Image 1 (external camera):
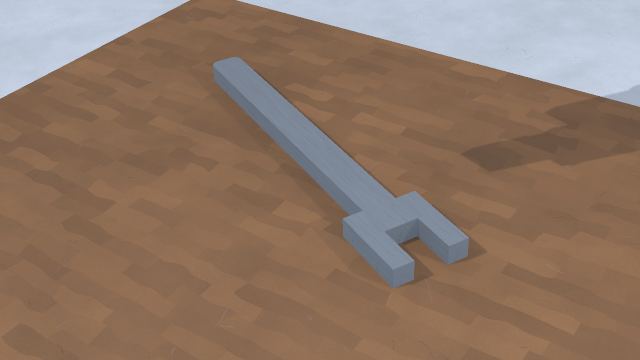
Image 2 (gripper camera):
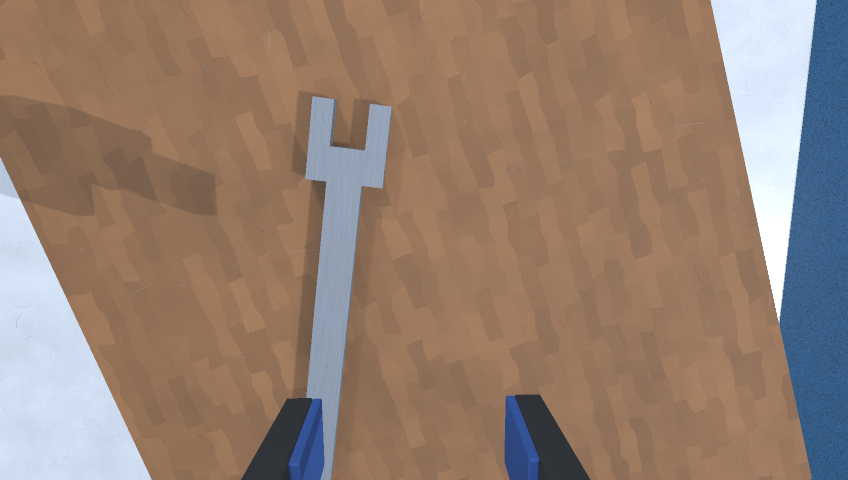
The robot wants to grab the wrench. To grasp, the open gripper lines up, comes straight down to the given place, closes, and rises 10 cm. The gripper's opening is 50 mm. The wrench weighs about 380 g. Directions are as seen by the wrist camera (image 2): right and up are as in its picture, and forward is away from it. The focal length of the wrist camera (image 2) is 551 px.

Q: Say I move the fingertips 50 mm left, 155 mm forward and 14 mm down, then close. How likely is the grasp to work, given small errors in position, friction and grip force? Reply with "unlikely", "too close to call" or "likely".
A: too close to call
